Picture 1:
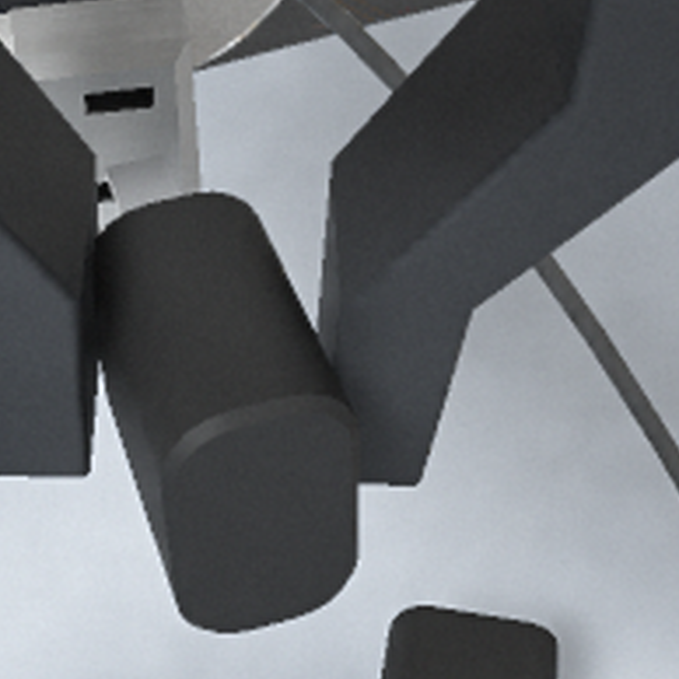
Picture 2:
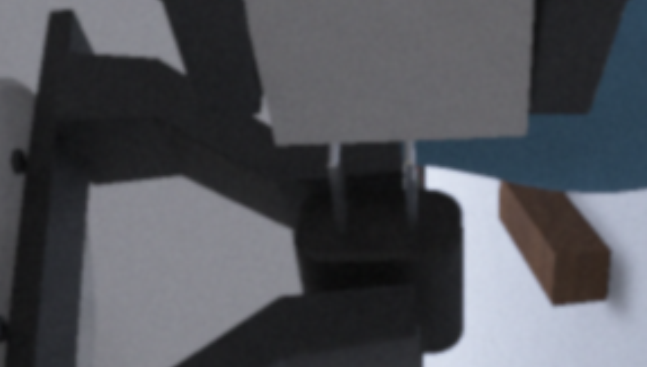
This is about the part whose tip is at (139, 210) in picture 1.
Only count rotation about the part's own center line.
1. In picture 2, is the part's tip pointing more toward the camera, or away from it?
Toward
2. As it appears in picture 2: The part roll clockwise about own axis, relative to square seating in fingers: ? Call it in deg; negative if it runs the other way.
5
